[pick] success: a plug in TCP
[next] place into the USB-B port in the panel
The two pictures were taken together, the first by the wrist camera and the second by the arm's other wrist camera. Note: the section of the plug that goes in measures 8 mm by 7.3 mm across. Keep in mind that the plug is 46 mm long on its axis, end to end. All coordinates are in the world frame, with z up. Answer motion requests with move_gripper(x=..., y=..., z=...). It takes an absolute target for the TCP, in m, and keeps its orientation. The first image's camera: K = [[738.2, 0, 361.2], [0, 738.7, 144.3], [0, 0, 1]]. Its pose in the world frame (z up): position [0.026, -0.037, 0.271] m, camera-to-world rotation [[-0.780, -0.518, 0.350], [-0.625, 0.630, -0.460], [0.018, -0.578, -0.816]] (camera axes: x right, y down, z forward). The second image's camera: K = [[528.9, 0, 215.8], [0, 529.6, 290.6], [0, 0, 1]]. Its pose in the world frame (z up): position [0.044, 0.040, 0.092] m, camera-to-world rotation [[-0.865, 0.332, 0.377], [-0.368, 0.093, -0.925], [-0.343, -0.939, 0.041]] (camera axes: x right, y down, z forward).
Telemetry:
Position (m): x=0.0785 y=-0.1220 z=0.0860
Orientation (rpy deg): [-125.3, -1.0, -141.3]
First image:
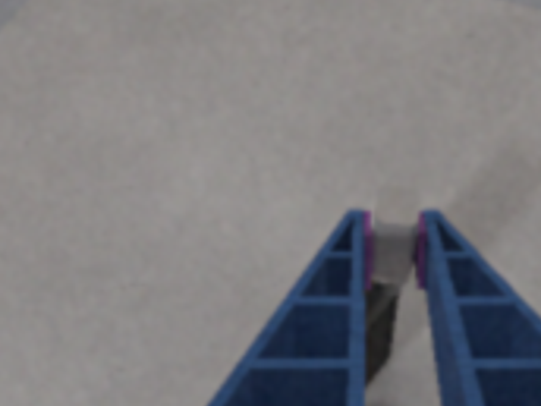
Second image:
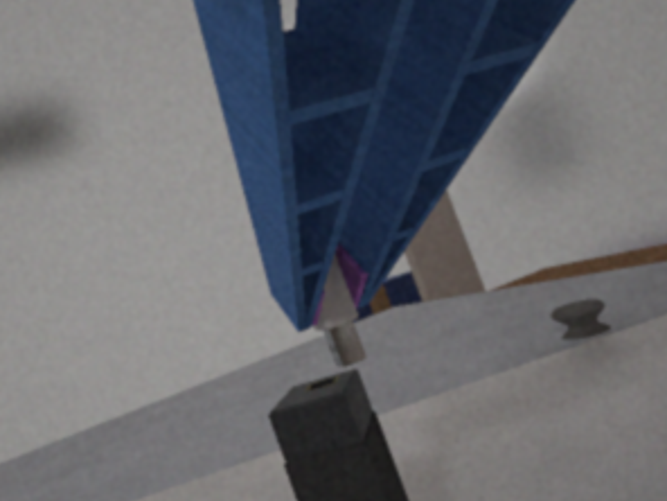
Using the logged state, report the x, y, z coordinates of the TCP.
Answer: x=0.0785 y=-0.1220 z=0.0860

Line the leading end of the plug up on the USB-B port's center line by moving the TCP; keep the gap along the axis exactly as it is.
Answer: move_gripper(x=0.0878, y=-0.1173, z=0.0860)

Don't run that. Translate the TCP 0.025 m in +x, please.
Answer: move_gripper(x=0.1035, y=-0.1220, z=0.0860)

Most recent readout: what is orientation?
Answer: [-125.3, -1.0, -141.3]
